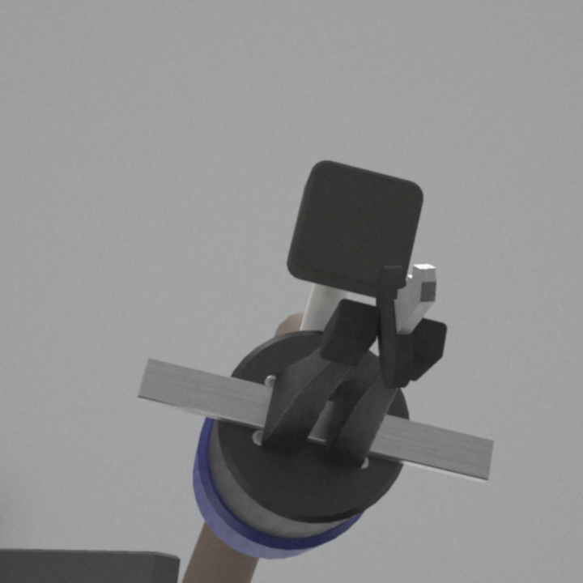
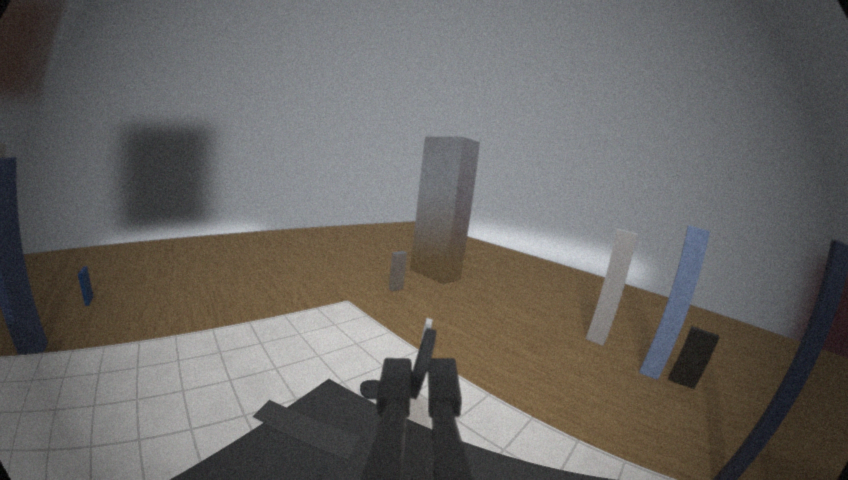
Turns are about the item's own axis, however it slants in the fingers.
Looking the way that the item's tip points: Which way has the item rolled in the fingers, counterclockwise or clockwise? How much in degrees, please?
Clockwise, 16°
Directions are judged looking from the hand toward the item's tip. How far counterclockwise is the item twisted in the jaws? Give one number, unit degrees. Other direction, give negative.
-16
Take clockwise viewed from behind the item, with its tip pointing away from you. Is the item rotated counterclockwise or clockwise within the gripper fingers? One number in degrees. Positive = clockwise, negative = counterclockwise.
16
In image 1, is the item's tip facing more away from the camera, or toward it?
Toward
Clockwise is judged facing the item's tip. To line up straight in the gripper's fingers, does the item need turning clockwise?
Yes
